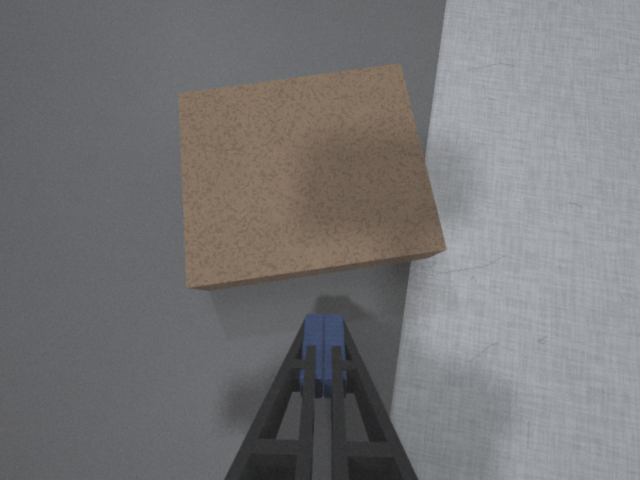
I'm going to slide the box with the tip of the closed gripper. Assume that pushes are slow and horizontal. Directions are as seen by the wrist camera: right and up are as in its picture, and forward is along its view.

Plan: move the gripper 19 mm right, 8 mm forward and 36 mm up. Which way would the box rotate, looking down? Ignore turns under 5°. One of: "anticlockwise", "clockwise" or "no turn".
anticlockwise

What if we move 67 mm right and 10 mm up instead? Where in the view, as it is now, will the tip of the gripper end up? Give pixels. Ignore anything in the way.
[497, 297]
